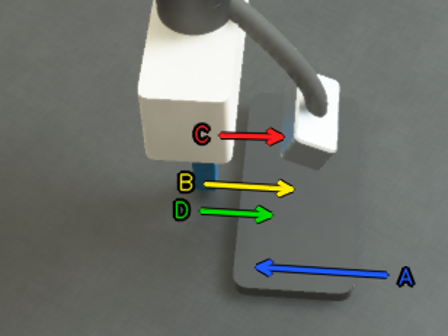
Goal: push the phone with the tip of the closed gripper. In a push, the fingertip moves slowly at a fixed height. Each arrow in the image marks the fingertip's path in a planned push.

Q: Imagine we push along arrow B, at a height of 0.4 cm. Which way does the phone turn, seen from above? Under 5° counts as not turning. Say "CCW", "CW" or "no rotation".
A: no rotation

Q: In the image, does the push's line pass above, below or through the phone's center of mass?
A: Through it

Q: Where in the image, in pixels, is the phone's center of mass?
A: (299, 190)

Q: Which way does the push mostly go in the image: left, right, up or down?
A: right
